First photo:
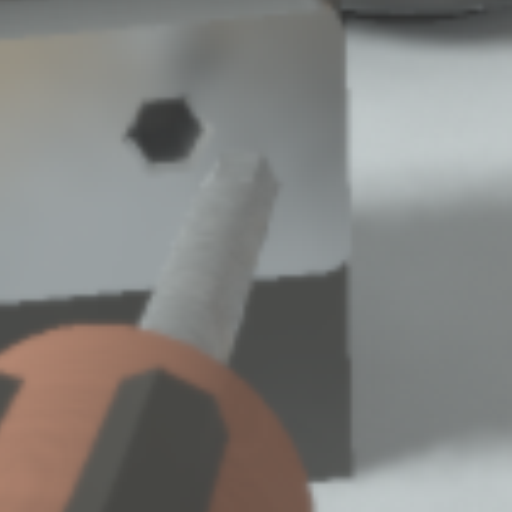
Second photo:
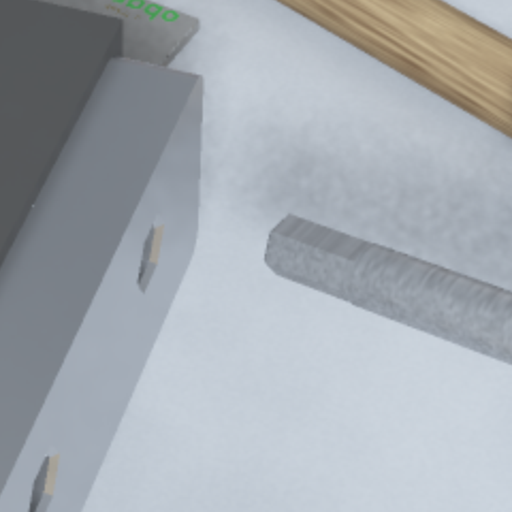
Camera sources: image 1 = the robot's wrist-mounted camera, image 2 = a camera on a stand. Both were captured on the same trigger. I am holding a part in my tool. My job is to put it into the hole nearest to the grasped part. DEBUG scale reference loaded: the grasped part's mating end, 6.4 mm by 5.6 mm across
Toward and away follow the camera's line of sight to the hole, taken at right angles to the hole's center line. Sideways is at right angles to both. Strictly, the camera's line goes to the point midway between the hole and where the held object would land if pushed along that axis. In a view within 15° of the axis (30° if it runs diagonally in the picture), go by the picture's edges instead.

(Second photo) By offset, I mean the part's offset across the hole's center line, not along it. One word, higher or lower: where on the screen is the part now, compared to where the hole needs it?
higher
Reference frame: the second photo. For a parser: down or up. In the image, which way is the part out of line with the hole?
up
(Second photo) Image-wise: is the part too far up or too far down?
Too far up
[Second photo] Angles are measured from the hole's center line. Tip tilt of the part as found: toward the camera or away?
As found, the tip is tilted 20° away from the camera.
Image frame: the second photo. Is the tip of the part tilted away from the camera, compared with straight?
Yes
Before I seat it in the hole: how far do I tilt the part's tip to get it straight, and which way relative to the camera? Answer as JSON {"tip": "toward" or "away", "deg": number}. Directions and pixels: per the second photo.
{"tip": "toward", "deg": 20}
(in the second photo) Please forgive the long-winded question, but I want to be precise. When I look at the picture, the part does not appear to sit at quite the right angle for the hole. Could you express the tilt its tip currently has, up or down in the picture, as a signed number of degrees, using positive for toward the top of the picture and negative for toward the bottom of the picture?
+6°
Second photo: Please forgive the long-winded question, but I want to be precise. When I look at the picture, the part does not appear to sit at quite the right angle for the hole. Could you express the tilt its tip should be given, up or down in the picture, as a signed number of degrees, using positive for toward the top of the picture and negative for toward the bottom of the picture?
-6°
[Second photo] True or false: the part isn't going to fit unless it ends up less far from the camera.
True
